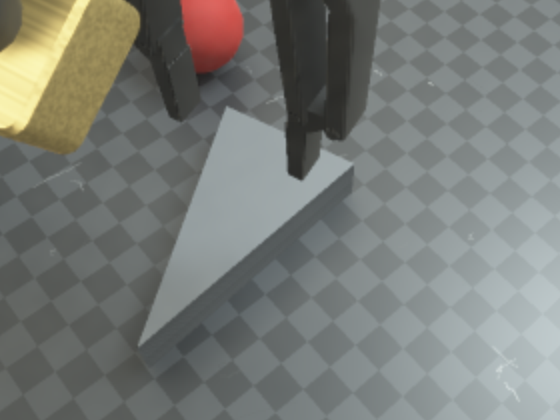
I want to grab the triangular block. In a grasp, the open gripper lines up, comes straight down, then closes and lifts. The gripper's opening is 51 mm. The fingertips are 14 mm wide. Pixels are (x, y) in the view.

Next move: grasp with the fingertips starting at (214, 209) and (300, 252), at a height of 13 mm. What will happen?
A finger hits the triangular block on the way in.
